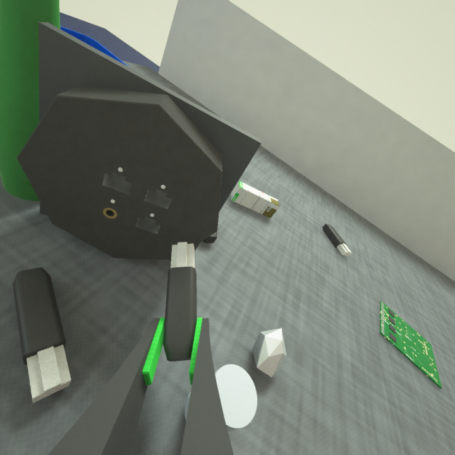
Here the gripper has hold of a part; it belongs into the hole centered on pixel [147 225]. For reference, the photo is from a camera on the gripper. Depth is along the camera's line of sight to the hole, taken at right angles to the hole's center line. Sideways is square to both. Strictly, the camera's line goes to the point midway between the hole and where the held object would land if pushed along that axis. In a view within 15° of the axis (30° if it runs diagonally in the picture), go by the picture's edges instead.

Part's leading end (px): (183, 246)
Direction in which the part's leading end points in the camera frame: [-0.08, -0.82, 0.57]
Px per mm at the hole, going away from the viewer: 1.3
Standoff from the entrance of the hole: 8.3 mm
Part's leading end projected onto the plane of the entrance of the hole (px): (185, 236)
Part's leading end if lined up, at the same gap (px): (144, 236)
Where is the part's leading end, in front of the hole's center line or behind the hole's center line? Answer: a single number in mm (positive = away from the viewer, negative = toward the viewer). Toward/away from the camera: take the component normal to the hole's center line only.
1.7
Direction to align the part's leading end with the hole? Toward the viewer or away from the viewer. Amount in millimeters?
Toward, 1.7 mm
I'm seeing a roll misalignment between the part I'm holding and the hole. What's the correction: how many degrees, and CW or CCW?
28° CW
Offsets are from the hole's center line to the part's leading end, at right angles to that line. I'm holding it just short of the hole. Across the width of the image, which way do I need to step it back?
To the left.
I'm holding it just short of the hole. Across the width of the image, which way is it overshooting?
To the right.
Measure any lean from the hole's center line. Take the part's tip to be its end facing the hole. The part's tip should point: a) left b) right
b
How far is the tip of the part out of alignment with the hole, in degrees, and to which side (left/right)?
8 degrees, left
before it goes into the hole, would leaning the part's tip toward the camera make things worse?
yes
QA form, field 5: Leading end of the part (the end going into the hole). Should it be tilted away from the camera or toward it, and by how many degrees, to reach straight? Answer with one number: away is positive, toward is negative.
12°
